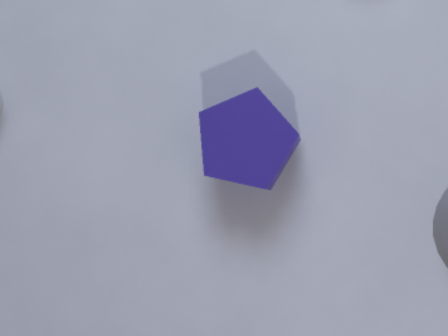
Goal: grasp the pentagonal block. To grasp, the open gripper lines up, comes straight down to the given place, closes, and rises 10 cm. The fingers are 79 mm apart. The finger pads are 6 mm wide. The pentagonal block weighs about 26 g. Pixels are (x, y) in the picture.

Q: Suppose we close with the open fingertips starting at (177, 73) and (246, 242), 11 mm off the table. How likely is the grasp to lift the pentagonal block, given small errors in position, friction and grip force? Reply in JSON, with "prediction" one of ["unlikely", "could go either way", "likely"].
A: {"prediction": "could go either way"}
